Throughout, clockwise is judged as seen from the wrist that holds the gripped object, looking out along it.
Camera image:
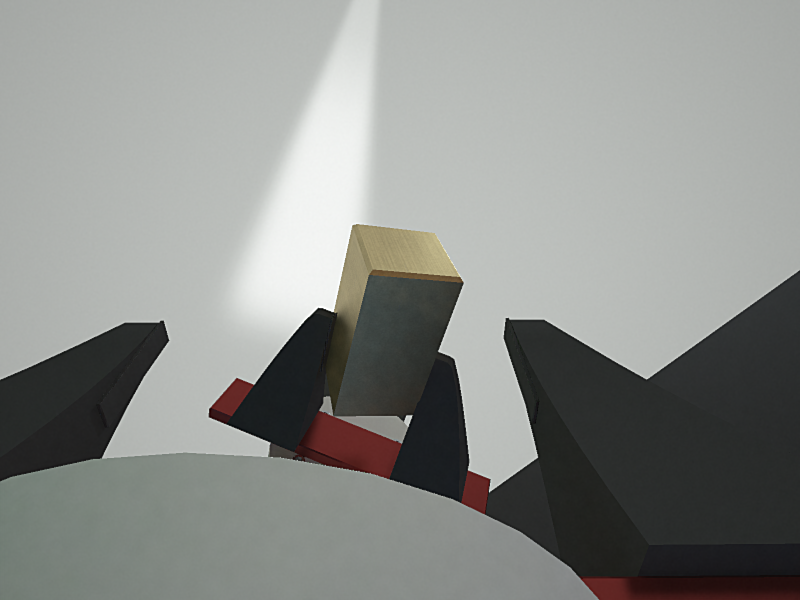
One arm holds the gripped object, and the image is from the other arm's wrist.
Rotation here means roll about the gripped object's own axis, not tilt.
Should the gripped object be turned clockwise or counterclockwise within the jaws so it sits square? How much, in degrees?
counterclockwise, 30°
